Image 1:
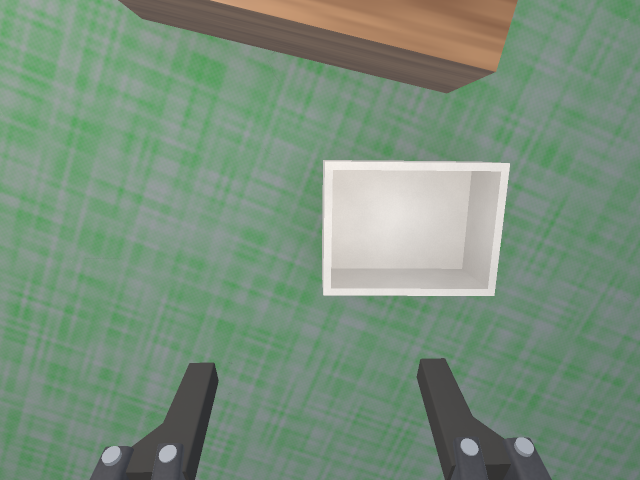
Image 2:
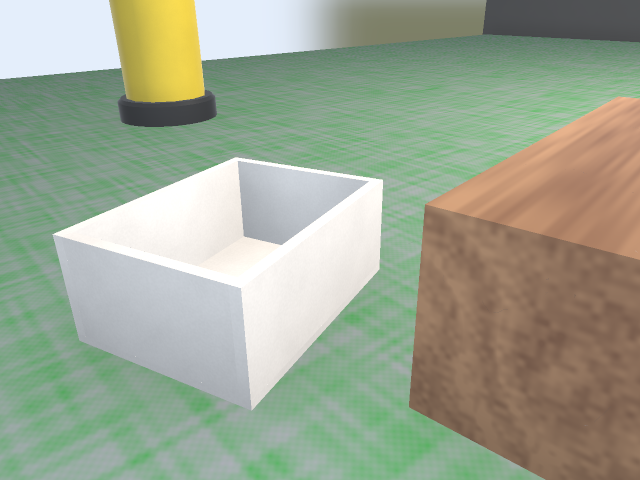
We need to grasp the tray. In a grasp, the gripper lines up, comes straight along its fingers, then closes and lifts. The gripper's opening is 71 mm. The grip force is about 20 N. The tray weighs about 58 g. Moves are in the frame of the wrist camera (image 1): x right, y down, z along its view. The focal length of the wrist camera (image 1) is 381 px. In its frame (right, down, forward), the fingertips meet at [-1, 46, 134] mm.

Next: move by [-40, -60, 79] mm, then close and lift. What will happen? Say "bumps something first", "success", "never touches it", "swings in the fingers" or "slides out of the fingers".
bumps something first

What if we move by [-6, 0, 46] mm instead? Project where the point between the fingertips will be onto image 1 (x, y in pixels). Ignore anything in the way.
[305, 336]

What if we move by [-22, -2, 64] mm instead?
[276, 325]

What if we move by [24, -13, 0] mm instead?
[384, 334]
